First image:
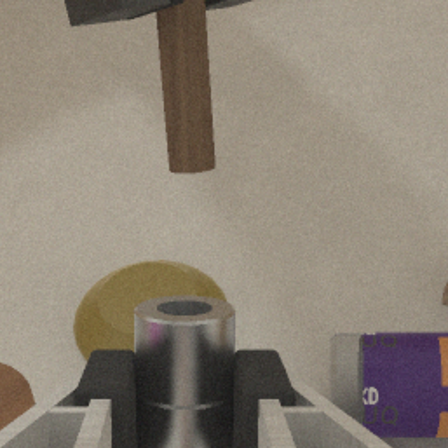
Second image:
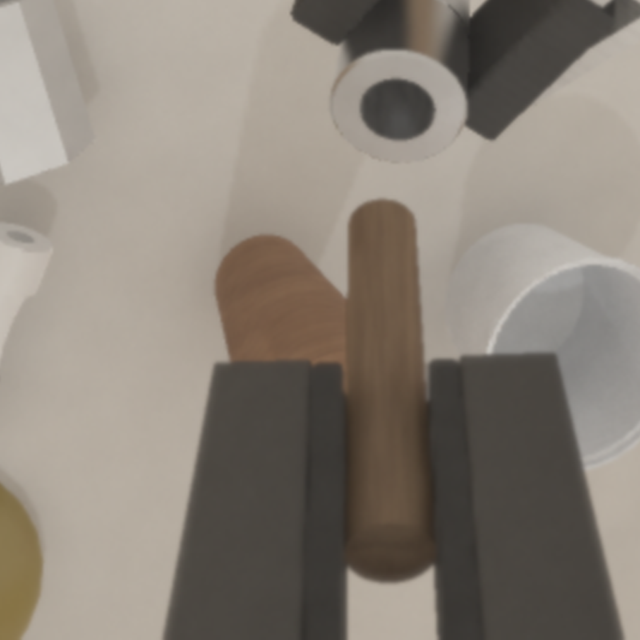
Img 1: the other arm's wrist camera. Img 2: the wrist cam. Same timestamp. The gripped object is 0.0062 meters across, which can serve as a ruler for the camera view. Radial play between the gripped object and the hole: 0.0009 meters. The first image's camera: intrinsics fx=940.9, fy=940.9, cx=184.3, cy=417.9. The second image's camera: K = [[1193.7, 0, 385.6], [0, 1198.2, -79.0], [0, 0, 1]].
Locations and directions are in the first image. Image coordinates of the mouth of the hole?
[184, 307]

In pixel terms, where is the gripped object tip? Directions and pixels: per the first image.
[192, 168]

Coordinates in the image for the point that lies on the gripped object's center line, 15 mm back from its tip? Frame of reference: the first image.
[183, 49]

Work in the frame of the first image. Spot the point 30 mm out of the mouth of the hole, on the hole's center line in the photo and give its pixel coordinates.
[184, 87]

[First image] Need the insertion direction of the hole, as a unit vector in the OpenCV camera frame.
[0.00, 0.93, 0.38]

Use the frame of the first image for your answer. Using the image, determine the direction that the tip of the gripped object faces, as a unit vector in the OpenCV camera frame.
[0.08, 0.90, 0.44]

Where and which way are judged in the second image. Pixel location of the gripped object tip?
[382, 225]

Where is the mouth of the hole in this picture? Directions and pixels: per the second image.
[397, 110]

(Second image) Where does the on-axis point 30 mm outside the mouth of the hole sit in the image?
[371, 326]

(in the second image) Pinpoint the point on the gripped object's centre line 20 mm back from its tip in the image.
[386, 406]

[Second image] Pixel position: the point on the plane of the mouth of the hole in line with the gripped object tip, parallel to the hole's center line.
[397, 96]

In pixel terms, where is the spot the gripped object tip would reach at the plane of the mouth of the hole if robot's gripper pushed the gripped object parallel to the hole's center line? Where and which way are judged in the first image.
[191, 310]

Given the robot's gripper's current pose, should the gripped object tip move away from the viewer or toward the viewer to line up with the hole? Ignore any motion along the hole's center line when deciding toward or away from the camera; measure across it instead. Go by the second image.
away

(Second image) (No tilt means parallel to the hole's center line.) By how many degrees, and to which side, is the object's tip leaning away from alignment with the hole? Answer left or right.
6 degrees, left

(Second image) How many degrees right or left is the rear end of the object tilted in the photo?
6° right.

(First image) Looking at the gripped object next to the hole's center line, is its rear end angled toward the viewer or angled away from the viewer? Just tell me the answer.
toward

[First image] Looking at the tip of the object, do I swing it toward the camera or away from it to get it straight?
Toward
